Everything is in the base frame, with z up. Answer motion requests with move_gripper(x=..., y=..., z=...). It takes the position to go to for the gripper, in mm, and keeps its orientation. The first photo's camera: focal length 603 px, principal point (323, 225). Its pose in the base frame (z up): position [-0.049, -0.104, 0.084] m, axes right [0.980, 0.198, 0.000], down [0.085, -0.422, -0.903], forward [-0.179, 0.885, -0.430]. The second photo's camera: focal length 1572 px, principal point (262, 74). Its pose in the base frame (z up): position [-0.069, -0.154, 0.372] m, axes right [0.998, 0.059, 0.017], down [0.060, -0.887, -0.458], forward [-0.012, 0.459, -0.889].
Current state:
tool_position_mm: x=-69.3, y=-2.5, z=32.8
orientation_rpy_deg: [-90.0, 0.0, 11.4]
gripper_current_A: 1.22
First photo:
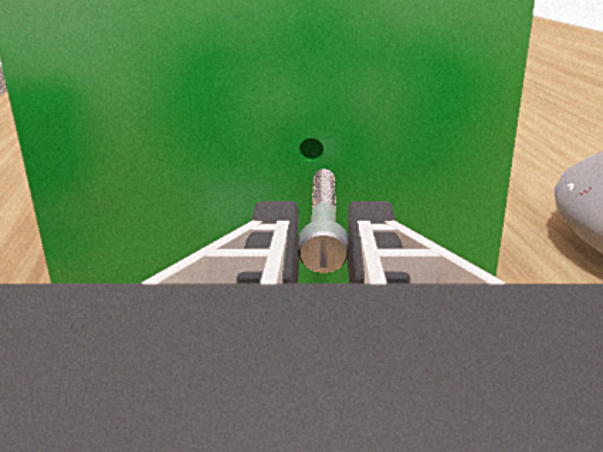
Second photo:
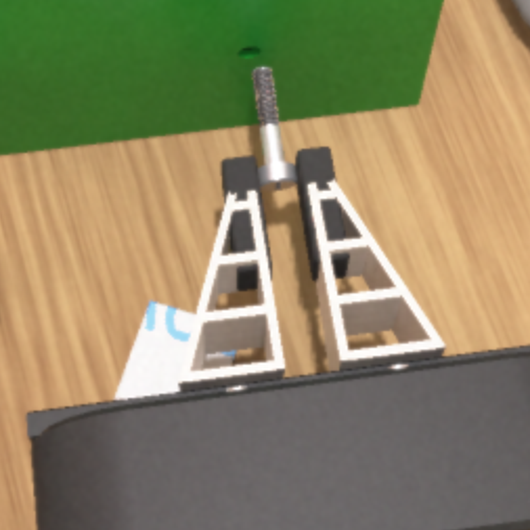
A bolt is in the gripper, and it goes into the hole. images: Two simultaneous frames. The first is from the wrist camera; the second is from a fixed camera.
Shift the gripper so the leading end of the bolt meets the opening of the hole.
move_gripper(x=-72.4, y=-1.1, z=39.0)
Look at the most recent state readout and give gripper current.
1.22 A
